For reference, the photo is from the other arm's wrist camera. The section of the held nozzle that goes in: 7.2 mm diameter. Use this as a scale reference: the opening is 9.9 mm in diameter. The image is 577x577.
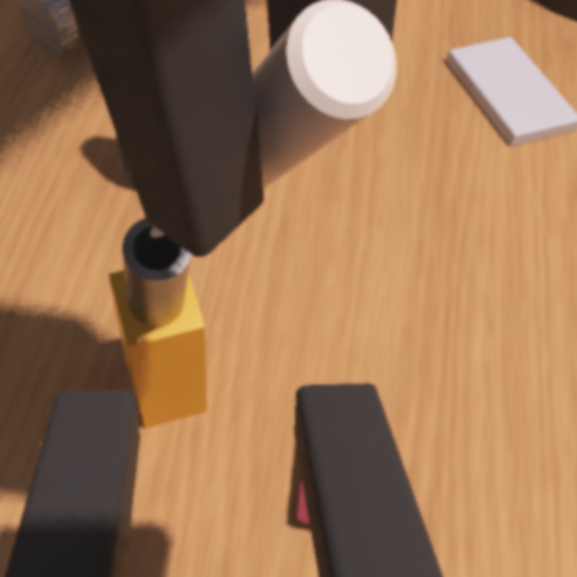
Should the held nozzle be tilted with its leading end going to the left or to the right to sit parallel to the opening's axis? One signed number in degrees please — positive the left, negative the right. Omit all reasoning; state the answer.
-12

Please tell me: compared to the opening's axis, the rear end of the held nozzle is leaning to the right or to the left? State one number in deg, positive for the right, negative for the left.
12

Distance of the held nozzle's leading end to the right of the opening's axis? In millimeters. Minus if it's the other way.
-1

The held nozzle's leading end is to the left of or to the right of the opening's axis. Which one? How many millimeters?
Left, 1 mm

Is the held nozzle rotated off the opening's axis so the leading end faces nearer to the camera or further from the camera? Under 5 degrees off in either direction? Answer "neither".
Further

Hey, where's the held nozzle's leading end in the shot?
[154, 233]

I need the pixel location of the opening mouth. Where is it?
[156, 247]

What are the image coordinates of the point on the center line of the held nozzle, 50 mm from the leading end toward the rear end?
[235, 158]

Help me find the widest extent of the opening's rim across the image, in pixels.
48 px

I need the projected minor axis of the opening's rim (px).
45 px

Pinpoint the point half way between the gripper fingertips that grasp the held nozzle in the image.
[268, 148]

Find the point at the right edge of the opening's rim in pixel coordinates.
[180, 248]

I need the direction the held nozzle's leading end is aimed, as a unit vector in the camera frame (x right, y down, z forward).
[-0.28, 0.04, 0.96]

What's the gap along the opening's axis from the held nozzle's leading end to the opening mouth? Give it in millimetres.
6 mm

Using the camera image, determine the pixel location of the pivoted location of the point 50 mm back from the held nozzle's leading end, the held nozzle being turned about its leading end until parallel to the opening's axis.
[154, 73]

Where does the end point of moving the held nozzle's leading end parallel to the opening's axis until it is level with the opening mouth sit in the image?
[154, 245]
